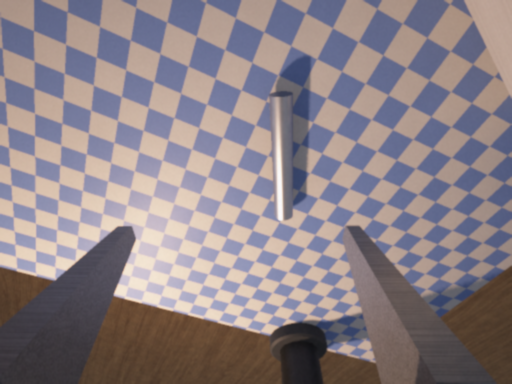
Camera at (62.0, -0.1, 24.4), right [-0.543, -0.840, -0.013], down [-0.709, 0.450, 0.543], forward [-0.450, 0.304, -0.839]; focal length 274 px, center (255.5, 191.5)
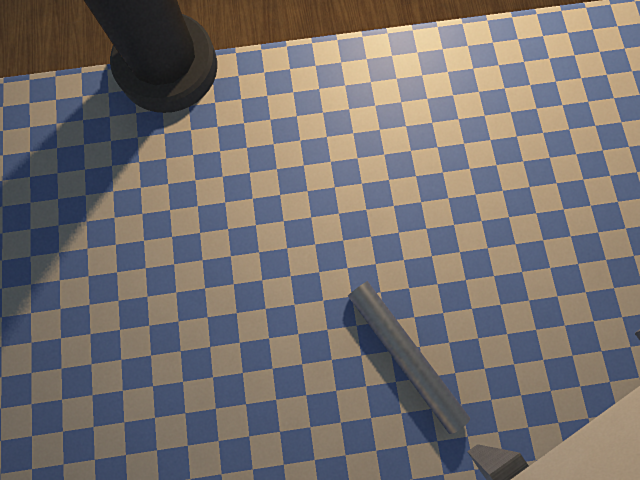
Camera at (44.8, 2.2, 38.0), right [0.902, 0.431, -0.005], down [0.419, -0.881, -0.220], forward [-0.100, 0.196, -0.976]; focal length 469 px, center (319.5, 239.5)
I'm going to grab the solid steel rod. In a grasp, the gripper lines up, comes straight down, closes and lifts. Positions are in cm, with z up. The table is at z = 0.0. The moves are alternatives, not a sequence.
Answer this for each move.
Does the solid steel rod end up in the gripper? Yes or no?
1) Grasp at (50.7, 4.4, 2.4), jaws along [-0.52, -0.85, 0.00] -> No
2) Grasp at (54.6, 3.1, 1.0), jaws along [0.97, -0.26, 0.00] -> No
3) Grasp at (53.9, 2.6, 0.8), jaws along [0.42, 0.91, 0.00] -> Yes
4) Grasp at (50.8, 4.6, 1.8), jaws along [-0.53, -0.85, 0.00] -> No
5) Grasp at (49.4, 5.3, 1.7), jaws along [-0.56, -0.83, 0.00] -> No
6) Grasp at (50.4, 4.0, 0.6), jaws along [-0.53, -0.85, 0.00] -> Yes
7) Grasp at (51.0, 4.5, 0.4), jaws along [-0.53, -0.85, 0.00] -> Yes
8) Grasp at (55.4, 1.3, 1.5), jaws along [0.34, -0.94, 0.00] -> No
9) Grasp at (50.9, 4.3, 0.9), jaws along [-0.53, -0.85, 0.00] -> Yes
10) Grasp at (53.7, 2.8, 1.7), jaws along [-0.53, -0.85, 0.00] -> No
